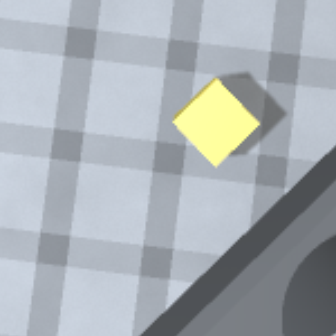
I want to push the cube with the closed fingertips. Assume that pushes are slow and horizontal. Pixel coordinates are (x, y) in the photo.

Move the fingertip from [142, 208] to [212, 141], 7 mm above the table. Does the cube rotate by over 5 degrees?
Yes.
